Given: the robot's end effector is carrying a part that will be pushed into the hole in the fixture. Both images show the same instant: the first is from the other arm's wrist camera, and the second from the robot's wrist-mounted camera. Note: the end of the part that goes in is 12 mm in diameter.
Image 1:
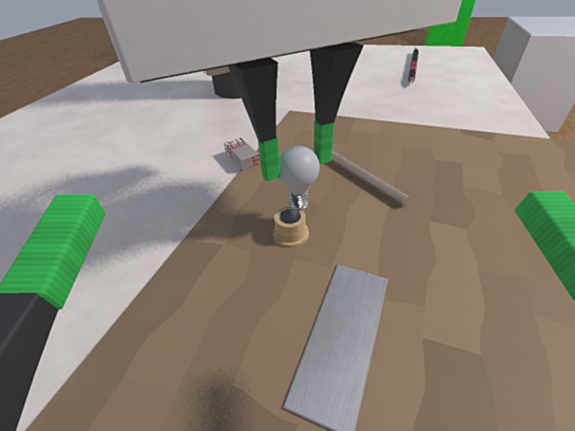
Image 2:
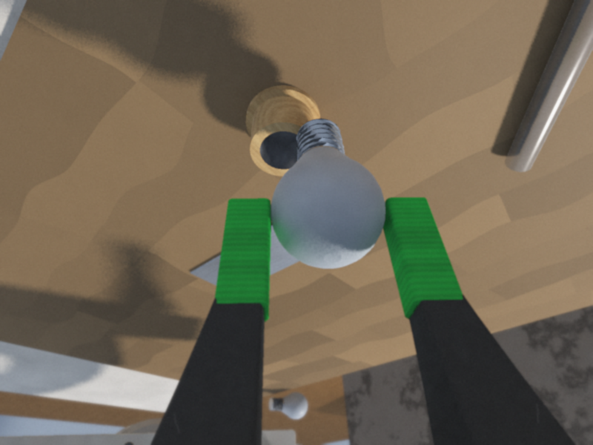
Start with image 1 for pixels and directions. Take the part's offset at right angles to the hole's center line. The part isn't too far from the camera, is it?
Yes, it is.

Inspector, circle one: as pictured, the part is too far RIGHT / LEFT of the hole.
Right
